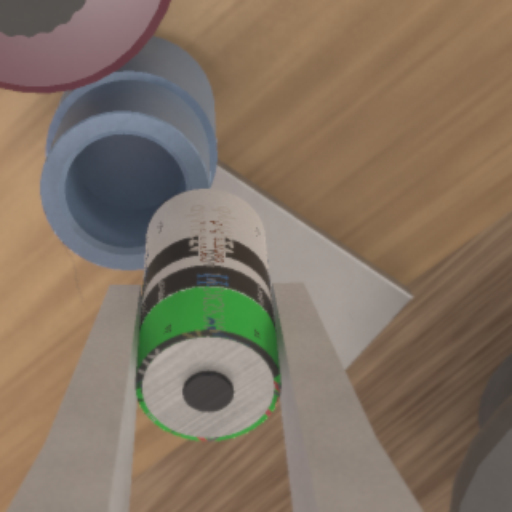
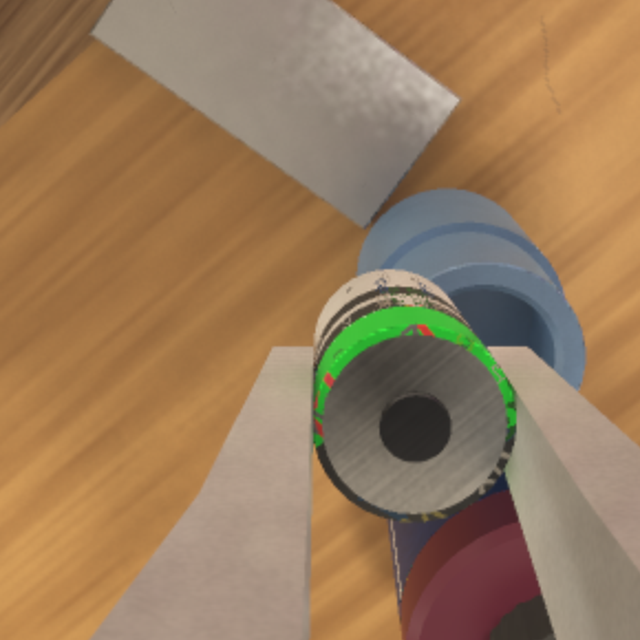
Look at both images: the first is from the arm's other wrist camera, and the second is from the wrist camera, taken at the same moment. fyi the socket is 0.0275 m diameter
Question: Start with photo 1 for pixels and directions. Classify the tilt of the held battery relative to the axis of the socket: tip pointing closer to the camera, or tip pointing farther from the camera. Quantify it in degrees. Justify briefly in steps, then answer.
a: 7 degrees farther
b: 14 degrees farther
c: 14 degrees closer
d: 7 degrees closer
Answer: If it were straight, the held battery would be seen about 25° from end-on
It's seen about 32° from end-on
Its tail end leans 32 - 25 = 7° farther from the camera, so its tip points closer to the camera
So: d

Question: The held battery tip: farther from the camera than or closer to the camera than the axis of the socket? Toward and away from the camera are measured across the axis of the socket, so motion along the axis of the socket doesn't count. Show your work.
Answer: Photo 1: tip at (205, 240), socket at (125, 194)
Photo 2: tip at (388, 343), socket at (482, 362)
Let g be the gap along the axis, d the offset away from photo 1's camera, and s the offset to the right in photo 1
s ≈ 18.4 mm
In photo 1 it looks 6.7 mm out along the axis: 0.38 g + 0.92 d - 0.1 s = 6.7
In photo 2 it looks -9.2 mm out along the axis: 0.37 g - 0.81 d - 0.45 s = -9.2
Solving: g = 9.4 mm, d = 5.4 mm
So: Farther
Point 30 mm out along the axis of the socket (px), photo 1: (115, 252)
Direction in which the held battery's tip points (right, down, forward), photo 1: [0.00, -0.60, 0.80]
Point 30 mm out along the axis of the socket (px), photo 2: (510, 428)
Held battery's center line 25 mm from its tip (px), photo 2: (399, 377)
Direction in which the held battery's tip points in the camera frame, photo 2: [0.00, -0.14, 0.99]
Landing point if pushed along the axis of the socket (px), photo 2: (385, 326)
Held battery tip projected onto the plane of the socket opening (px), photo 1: (205, 222)
